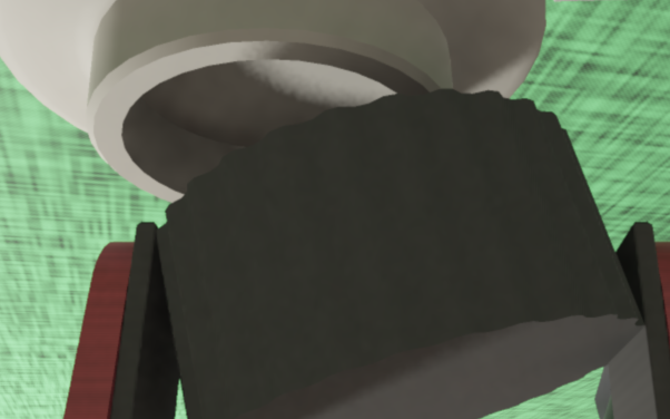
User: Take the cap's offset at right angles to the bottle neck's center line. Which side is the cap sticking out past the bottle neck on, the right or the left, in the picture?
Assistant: right
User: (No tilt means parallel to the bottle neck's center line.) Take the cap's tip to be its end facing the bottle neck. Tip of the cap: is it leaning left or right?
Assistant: Left.
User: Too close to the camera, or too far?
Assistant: Too far.
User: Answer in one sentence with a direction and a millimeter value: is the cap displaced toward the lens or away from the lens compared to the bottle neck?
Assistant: It is displaced 1.4 mm away from the lens.
